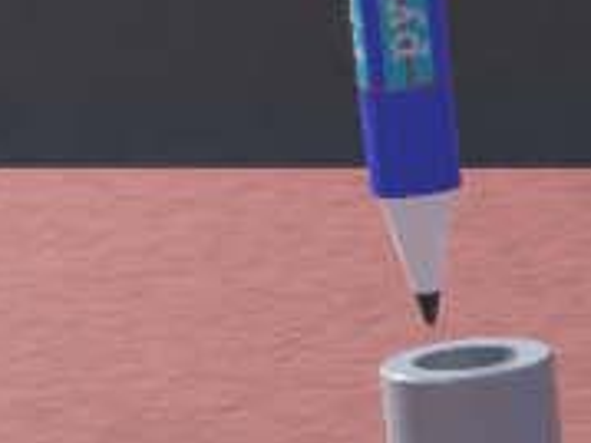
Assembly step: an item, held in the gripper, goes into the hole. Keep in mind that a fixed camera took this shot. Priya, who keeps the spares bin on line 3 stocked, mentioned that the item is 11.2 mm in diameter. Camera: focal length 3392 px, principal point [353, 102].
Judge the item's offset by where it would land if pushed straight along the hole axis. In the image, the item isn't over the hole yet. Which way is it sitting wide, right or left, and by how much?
Left, 3.9 mm
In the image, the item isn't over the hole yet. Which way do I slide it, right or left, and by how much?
Right, 3.9 mm
